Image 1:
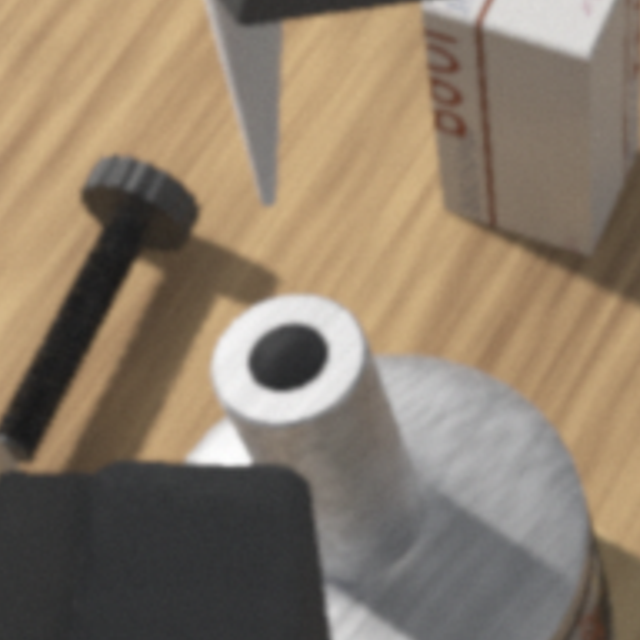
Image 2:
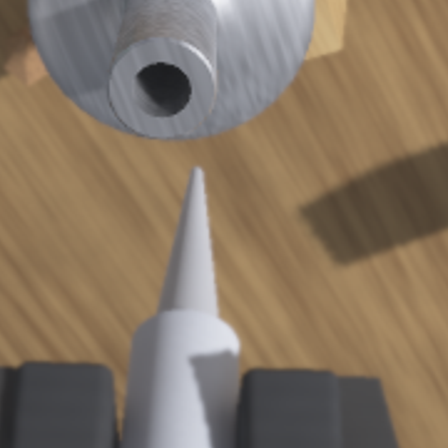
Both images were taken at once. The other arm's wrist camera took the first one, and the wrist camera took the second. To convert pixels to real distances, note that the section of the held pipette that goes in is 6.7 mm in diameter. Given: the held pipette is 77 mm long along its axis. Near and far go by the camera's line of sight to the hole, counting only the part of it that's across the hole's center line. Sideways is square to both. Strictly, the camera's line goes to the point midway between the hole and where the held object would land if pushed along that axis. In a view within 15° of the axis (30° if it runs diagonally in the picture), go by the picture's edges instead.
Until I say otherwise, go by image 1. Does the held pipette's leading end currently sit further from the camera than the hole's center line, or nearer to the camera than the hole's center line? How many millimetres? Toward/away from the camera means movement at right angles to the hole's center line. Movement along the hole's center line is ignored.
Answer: further, 5 mm

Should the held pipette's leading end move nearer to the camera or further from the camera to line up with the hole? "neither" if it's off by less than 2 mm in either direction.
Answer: nearer
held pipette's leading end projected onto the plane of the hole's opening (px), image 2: (198, 122)
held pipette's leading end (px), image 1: (268, 200)
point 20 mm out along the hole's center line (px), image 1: (229, 217)
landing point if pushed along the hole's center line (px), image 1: (307, 298)
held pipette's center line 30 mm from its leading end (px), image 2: (183, 366)
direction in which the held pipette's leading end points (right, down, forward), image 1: [-0.03, 0.61, 0.79]
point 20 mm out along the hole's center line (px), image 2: (152, 160)
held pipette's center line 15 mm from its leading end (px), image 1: (253, 71)
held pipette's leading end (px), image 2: (196, 171)
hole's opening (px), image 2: (161, 90)

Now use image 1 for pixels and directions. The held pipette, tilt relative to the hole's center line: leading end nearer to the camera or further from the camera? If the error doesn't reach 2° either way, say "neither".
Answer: neither

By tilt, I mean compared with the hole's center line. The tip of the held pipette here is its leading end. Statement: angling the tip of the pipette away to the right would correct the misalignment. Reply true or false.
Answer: true
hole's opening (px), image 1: (288, 357)

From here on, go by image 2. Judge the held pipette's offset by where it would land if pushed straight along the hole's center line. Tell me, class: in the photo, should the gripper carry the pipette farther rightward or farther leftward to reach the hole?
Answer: It should carry it farther leftward.
